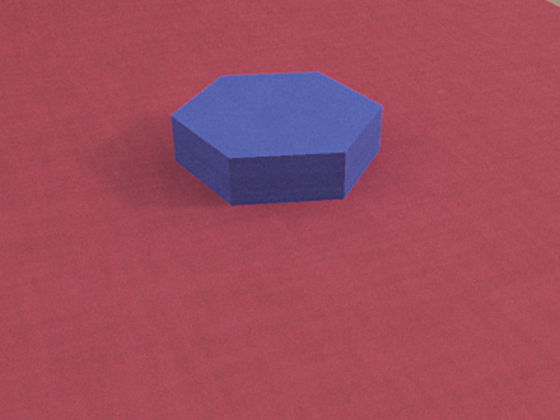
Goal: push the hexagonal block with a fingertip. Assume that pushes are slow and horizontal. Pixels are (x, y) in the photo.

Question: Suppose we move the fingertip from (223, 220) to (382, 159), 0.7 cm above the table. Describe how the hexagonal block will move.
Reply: It slides, and turns counterclockwise by about 20° (seen from above).
